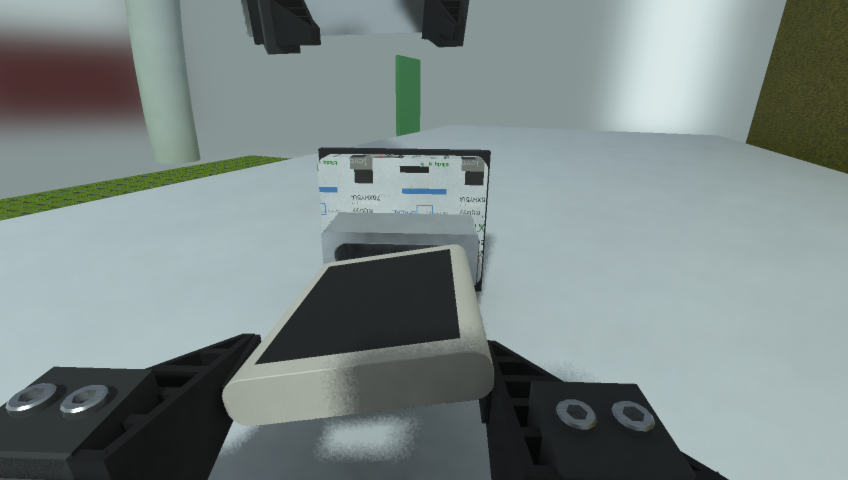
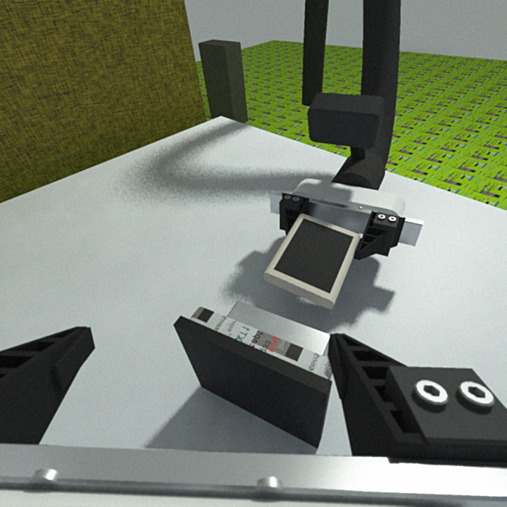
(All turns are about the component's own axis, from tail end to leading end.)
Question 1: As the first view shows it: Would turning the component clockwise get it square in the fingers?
yes
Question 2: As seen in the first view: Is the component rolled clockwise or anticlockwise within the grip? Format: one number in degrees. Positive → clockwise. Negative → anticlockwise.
-10
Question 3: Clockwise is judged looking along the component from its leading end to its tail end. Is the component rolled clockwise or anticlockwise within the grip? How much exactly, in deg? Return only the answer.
clockwise, 10°
